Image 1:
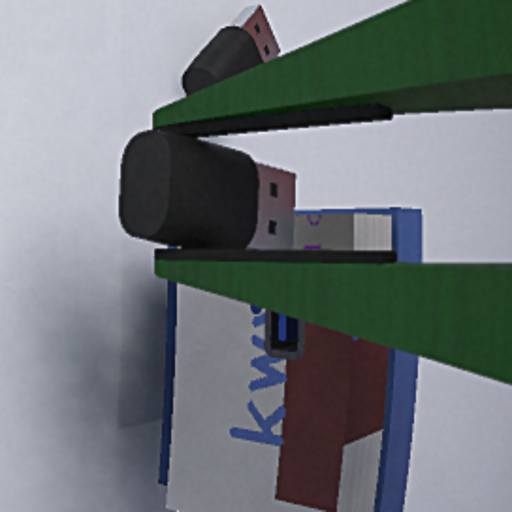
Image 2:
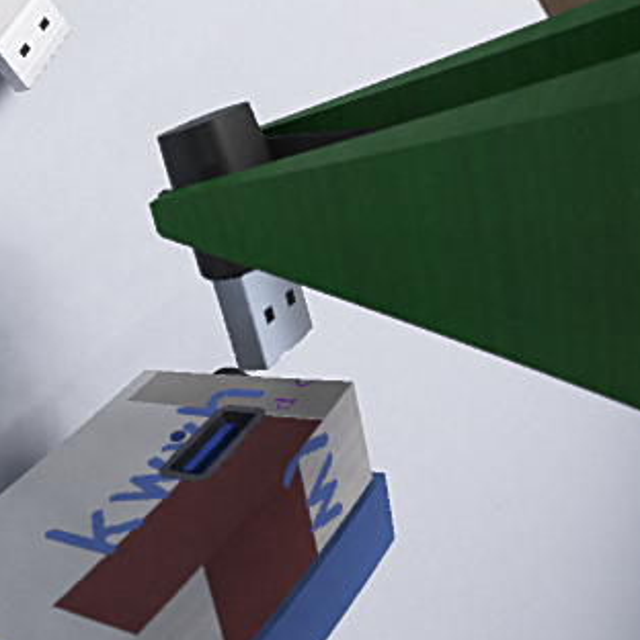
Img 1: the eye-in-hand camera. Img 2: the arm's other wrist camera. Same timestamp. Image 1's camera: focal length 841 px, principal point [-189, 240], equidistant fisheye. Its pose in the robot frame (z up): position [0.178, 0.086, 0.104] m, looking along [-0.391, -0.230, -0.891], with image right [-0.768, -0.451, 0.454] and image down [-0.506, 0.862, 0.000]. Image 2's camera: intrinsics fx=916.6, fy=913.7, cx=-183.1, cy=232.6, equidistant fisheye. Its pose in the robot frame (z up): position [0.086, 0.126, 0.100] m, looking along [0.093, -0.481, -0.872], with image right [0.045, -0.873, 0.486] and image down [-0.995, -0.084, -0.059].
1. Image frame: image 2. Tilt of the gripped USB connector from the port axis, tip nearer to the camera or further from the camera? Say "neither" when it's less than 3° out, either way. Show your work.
Tip at [277, 350]
20 mm back along its center line: [230, 197]
If it were straight, that would be at [234, 201]
The difference has a component of 7.1 px further from the camera
At about 2.5 px/mm, that's 7.1 / 2.5 = 2.8 mm
Its back end leans asin(2.8 / 20) = 8° that way, so its tip points nearer to the camera
Answer: nearer

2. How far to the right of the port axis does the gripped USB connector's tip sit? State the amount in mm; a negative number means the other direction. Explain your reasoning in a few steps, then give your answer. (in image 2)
Tip at [277, 350], port at [213, 441]
Gap along the axis ≈ 4.0 mm
Pushed straight in, it lands at [284, 378]
Its miss has a component of 85.5 px to the right
Scale that way ≈ 8.14 px/mm
Offset = 85.5 / 8.14 = 10.5 mm
Answer: +10.5

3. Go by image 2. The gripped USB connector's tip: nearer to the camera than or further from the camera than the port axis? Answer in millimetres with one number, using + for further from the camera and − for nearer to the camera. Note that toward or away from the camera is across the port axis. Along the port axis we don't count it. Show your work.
Image 2: tip at [277, 350], port at [213, 441]
Image 1: tip at [283, 214], port at [285, 309]
Let g be the gap along the axis, d the offset away from image 2's camera, and s the offset to the right in image 2
s ≈ 10.5 mm
In image 2 it looks 8.1 mm out along the axis: 0.86 g + 0.51 d - 0.03 s = 8.1
In image 1 it looks -13.7 mm across the axis (down is positive): -0.86 d - 0.51 s = -13.7
Solving: g = 4.0 mm, d = 9.7 mm
Answer: +9.7

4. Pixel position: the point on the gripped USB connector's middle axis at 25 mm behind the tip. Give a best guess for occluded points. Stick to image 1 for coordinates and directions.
[170, 189]

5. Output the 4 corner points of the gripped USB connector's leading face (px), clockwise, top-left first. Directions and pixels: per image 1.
[273, 174], [297, 172], [293, 255], [269, 255]

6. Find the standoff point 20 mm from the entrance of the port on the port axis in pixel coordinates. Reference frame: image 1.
[211, 318]

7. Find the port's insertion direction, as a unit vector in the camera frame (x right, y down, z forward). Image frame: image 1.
[0.89, 0.00, 0.45]

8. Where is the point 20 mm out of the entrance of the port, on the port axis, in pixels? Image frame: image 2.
[166, 290]

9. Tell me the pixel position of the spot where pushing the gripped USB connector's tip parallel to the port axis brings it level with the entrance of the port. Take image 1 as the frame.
[296, 215]
